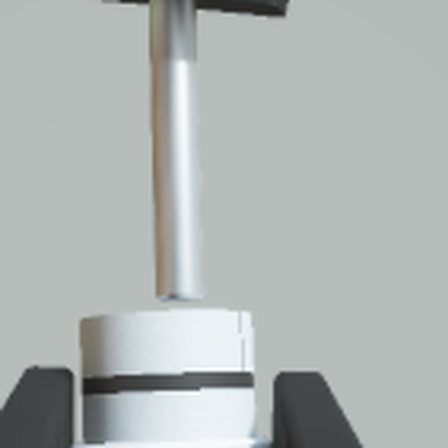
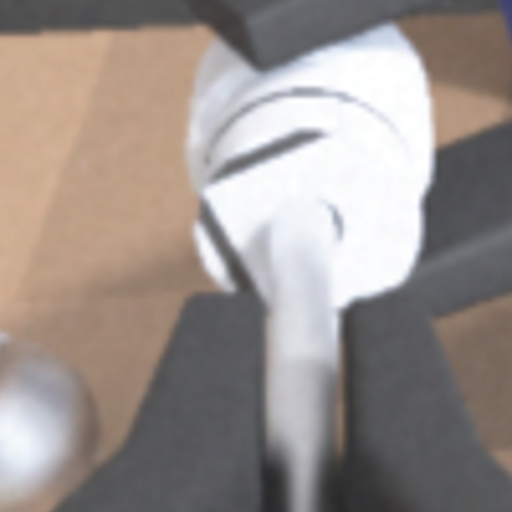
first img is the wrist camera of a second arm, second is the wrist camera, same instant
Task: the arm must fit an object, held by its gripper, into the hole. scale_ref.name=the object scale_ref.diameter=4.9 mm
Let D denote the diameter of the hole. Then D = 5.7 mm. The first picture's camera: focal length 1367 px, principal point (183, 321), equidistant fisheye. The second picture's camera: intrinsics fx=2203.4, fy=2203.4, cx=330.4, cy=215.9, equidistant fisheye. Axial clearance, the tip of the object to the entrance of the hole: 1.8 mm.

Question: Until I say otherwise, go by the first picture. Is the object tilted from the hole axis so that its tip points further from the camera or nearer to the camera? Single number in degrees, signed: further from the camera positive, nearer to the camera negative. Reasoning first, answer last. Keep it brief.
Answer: Tip at (180, 299)
30 mm back along its center line: (172, 13)
If it were straight, that would be at (169, 14)
The difference has a component of 0.9 px nearer to the camera
At about 2.81 px/mm, that's 0.9 / 2.81 = 0.3 mm
Its tail end leans asin(0.3 / 30) = 1° that way, so its tip points further from the camera
Answer: 1
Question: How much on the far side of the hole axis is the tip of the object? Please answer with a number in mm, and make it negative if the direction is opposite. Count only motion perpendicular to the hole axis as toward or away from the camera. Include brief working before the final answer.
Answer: The first picture: tip at (180, 299), hole at (165, 317)
The second picture: tip at (302, 222), hole at (308, 228)
Let g be the gap along the axis, d the offset away from the first picture's camera, and s the offset to the right in the first picture
s ≈ 1.6 mm
In the first picture it looks 1.8 mm out along the axis: 1.0 g - 0.08 d = 1.8
In the second picture it looks -0.5 mm across the axis (right is positive): -0.96 d - 0.29 s = -0.5
Solving: g = 1.8 mm, d = 0.0 mm
Answer: 0.0
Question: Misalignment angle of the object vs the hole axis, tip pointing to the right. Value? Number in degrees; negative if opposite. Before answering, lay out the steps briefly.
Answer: Tip at (180, 299)
30 mm back along its center line: (172, 13)
If it were straight, that would be at (169, 14)
The difference has a component of 3.2 px to the right
At about 9.58 px/mm, that's 3.2 / 9.58 = 0.3 mm
Its tail end leans asin(0.3 / 30) = 1° that way, so its tip points to the left
Answer: -1
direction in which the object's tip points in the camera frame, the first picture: [0.03, 1.00, -0.06]
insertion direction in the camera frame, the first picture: [0.04, 1.00, -0.07]
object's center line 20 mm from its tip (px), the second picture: (302, 354)
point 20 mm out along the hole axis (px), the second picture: (307, 362)
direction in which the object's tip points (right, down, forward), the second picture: [-0.01, -0.46, 0.89]
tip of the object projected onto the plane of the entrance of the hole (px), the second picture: (302, 211)
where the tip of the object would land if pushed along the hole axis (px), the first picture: (180, 317)
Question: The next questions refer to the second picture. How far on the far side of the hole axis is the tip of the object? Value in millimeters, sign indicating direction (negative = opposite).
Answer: -1.5
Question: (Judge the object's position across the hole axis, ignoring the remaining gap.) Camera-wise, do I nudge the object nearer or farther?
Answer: farther
